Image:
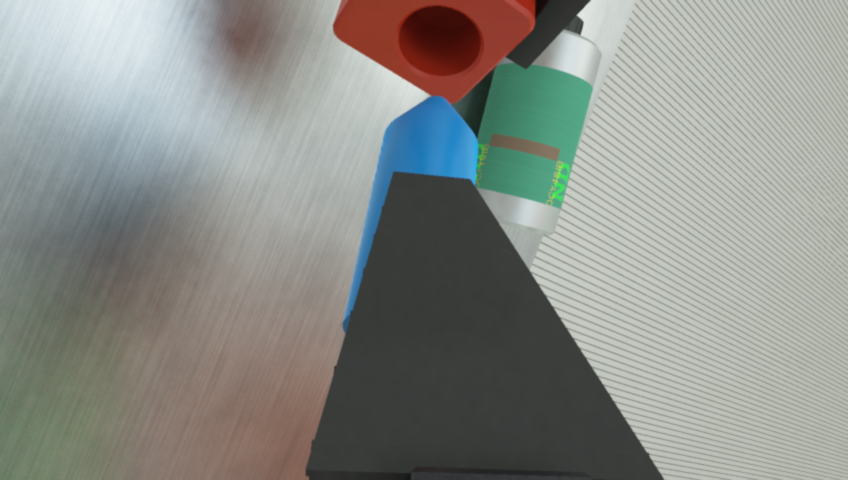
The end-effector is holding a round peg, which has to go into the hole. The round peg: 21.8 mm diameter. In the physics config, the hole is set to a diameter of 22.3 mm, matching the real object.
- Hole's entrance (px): (438, 45)
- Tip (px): (436, 106)
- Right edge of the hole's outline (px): (479, 52)
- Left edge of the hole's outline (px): (398, 38)
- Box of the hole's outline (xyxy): [398, 8, 480, 78]
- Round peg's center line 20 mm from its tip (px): (426, 168)
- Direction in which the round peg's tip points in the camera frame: [0.12, -0.83, 0.55]

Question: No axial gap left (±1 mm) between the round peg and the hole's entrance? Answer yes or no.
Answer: No
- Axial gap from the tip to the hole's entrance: 25.2 mm
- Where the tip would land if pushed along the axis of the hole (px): (446, 39)
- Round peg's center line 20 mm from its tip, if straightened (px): (426, 168)

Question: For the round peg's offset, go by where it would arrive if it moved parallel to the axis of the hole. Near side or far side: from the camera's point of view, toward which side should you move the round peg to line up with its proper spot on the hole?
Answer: Far side

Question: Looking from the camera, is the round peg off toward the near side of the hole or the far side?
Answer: Near side
